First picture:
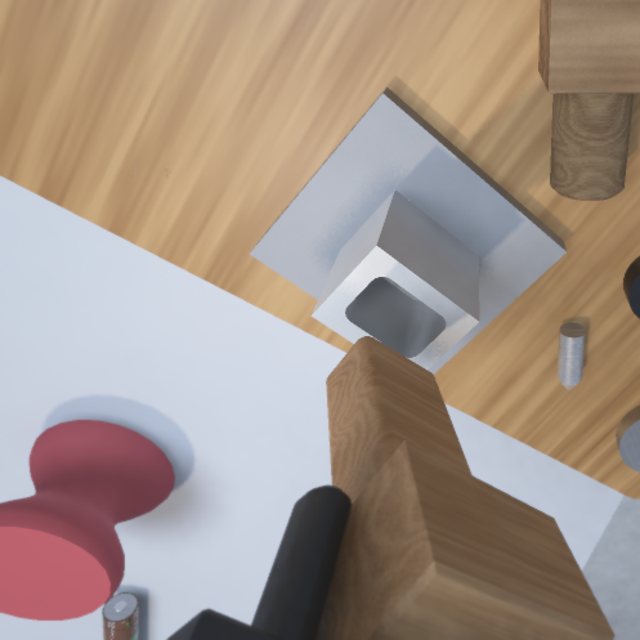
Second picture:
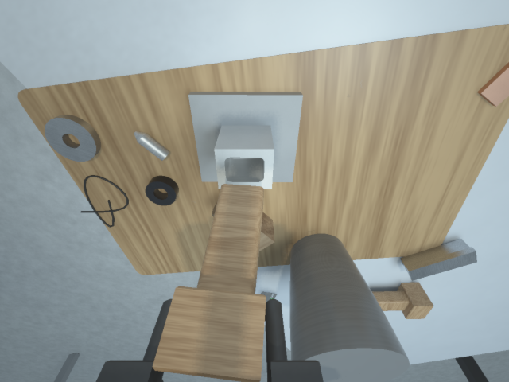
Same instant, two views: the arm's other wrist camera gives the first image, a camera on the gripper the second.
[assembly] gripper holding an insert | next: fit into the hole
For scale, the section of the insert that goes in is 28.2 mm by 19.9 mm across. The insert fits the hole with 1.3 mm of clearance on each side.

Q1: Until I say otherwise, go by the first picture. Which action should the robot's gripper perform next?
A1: Tilt the insert's rear end 12 degrees to the left and 12 degrees further from the camera, pivoting on its tip. Then push it straight in.

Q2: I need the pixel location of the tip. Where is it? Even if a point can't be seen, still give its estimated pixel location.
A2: x=382, y=380

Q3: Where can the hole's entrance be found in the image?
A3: x=396, y=318

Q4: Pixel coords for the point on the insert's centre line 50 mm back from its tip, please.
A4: x=407, y=495

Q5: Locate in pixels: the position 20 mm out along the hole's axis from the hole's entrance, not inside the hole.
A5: x=388, y=354

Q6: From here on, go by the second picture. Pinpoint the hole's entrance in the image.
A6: x=244, y=170

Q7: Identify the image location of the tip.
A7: x=243, y=194

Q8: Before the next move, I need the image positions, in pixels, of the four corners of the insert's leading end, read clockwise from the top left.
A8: x=220, y=183, x=264, y=186, x=263, y=204, x=224, y=201

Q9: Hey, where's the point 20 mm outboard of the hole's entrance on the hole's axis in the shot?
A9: x=243, y=184

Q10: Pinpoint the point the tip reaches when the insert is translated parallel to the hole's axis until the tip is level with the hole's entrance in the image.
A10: x=244, y=169

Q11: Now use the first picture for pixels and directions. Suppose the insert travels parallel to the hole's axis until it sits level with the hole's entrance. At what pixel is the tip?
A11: x=395, y=319
